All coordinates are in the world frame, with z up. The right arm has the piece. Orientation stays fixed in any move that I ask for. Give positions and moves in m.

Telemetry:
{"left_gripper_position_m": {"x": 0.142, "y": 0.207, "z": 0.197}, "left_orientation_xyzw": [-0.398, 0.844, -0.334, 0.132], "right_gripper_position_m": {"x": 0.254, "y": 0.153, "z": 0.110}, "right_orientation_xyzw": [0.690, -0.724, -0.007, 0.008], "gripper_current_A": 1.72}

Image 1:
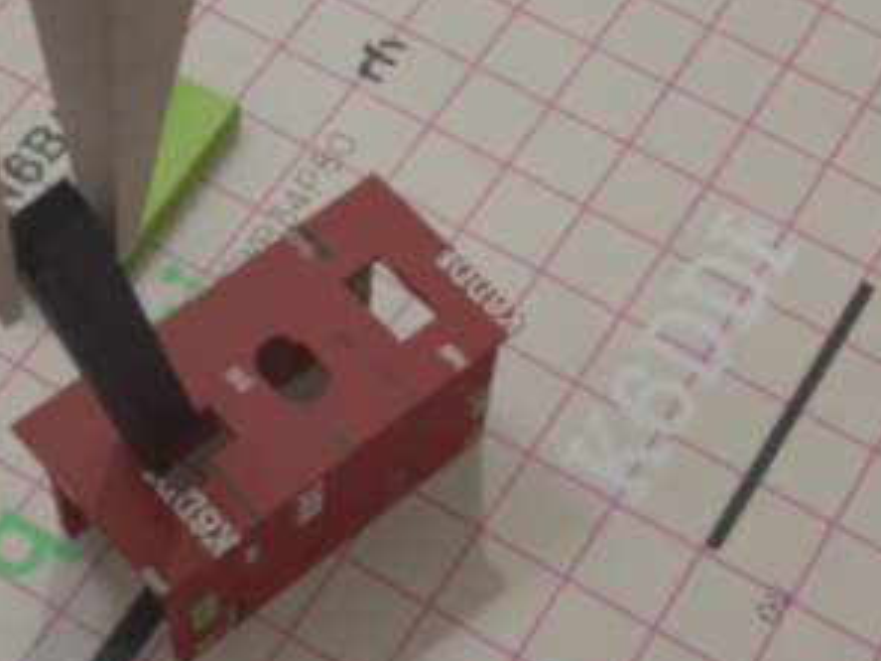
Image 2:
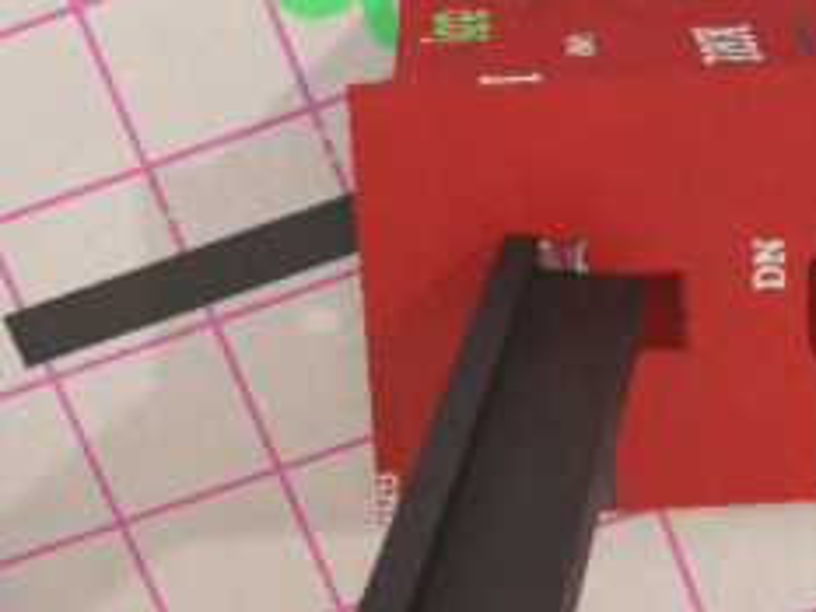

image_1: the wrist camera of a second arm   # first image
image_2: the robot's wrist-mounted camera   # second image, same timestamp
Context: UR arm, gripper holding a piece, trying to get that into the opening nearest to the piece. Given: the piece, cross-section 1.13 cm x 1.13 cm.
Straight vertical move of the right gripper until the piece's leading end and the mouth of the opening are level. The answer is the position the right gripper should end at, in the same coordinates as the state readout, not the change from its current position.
{"x": 0.254, "y": 0.153, "z": 0.107}

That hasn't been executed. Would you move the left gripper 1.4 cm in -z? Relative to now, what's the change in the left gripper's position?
{"x": 0.000, "y": 0.000, "z": -0.014}
